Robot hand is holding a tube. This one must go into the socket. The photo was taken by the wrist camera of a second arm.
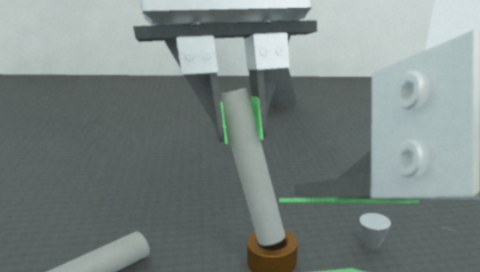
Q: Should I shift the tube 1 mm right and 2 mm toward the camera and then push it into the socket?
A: No. That move goes the wrong way. Tilt the tube's tail end 15° right and 11° toward the camera, pivoting on its bottom. Shift the tube 1 mm right and 2 mm away from the camera. Then push it straight in.
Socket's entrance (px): [272, 240]
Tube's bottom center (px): [271, 238]
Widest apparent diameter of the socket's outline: 29 px
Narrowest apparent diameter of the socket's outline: 16 px
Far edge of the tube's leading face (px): [272, 233]
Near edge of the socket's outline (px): [272, 249]
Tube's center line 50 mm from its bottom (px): [250, 161]
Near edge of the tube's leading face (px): [271, 244]
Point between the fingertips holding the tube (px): [241, 139]
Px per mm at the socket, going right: 1.6
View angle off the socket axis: 55°
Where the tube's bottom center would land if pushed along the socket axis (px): [271, 242]
